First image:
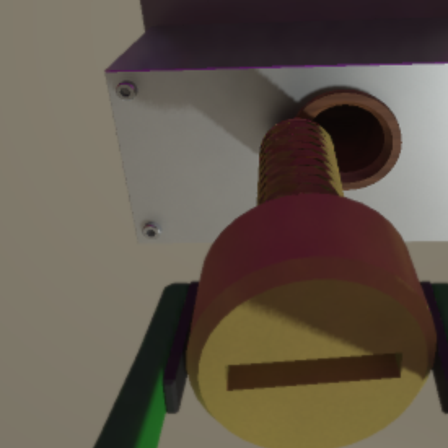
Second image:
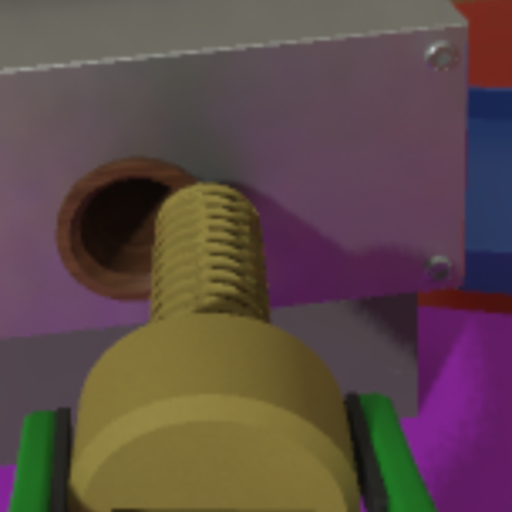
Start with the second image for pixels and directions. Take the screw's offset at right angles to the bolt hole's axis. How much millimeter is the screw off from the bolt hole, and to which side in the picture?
13.2 mm to the right

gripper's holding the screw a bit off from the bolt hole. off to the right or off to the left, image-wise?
to the right

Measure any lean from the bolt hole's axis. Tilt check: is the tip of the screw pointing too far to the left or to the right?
right

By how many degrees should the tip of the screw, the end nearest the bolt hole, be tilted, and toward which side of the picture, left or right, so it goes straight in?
7° to the left
